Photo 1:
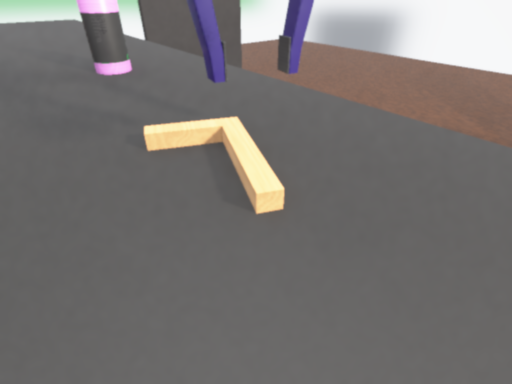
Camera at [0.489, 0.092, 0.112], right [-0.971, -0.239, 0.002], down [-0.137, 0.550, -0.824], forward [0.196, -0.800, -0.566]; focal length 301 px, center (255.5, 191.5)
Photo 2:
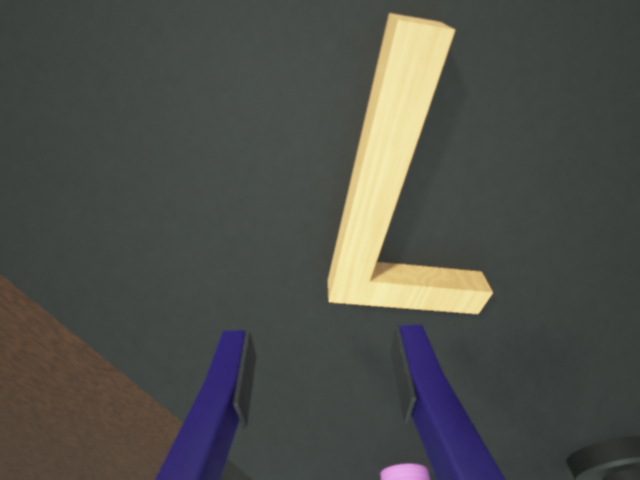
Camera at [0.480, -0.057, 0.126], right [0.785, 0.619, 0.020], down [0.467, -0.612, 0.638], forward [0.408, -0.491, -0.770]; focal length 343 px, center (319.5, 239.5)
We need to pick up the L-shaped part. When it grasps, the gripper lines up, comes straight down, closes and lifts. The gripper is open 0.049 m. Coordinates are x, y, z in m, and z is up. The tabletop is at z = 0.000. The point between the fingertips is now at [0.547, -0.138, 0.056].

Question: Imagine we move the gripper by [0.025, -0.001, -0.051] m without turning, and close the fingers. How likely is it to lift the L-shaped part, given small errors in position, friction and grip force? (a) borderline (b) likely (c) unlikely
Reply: c
